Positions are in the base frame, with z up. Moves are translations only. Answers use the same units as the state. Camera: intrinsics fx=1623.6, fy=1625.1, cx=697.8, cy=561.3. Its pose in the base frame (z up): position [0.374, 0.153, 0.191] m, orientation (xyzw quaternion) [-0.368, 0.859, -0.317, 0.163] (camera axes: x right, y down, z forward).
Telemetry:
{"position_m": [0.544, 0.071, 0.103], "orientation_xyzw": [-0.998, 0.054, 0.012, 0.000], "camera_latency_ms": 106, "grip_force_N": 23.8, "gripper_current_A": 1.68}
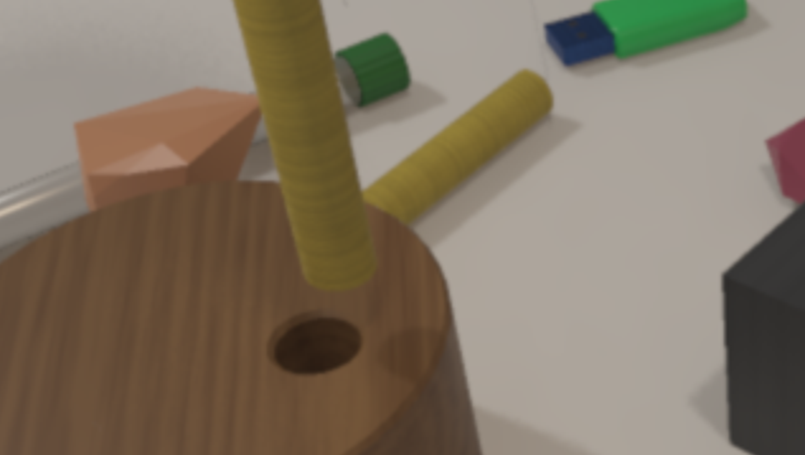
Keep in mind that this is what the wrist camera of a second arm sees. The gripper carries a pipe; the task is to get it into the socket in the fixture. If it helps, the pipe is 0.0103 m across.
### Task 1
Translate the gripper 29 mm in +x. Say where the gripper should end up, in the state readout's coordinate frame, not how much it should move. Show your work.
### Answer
Now at [0.544, 0.071, 0.103]
Move by [0.029, 0.000, 0.000]
x: 0.544 + 0.029 = 0.573
y: 0.071 + 0.000 = 0.071
z: 0.103 + 0.000 = 0.103
=> [0.573, 0.071, 0.103]

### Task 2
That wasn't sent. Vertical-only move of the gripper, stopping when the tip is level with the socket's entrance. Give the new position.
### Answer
[0.544, 0.071, 0.092]

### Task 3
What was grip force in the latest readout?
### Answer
23.8 N
